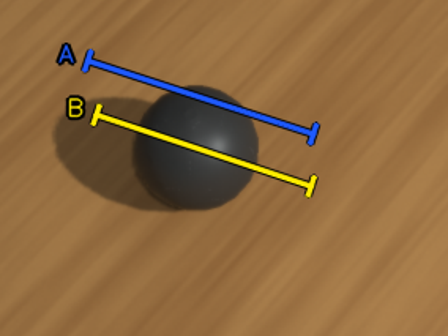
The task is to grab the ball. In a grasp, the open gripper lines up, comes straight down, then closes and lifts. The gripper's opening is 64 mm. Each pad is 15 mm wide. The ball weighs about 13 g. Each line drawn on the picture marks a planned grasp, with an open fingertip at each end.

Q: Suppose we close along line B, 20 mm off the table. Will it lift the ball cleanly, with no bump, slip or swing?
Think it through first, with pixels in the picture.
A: Open fingertips: (96, 114) and (311, 186)
Way in: clear.
The fingers overlap it by 14 mm from their tips.
Width at the pads: 32 mm
Once gripped, the pads press on it about 10° from head-on.
Weight: about 13 g
Center of mass: (196, 148), 2 mm horizontally from the middle of where it's gripped
The pads can hold that.
Answer: Yes
